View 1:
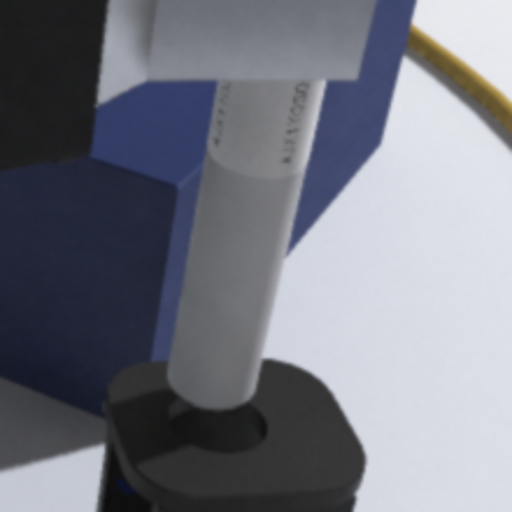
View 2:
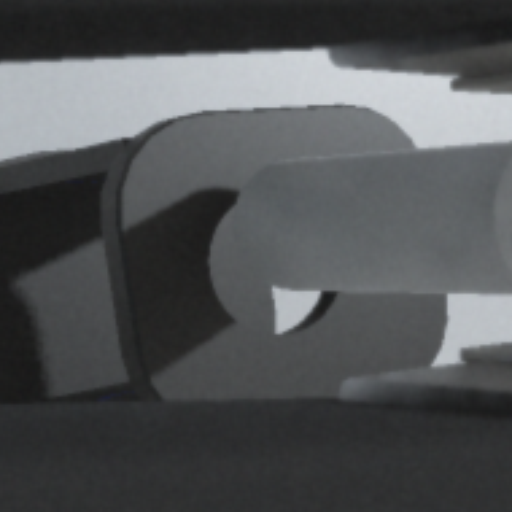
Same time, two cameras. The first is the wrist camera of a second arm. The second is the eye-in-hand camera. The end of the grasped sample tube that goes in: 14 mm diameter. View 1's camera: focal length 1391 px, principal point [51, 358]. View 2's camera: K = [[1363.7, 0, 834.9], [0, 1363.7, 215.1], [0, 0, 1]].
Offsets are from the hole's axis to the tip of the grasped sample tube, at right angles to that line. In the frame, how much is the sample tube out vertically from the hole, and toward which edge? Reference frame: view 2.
4 mm, toward the top edge

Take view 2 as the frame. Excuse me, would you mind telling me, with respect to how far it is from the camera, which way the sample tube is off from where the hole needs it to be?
Too near the camera

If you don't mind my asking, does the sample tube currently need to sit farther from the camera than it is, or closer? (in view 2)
farther

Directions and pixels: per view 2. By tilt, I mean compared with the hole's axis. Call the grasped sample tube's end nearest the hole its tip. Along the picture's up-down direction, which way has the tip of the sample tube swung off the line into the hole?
Upward

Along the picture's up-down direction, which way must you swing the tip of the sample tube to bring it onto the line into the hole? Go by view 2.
Downward
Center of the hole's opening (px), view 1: [217, 421]
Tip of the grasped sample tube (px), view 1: [210, 383]
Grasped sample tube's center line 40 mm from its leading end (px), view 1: [254, 165]
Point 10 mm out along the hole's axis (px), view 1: [228, 370]
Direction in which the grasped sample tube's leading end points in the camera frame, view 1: [-0.08, 0.77, 0.63]
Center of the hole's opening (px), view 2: [279, 262]
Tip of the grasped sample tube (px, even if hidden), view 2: [290, 225]
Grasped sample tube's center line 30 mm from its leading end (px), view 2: [469, 219]
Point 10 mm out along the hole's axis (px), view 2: [332, 256]
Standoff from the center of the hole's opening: 5 mm
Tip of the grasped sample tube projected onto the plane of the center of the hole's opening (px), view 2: [266, 228]
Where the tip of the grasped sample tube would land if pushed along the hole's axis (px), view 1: [206, 406]
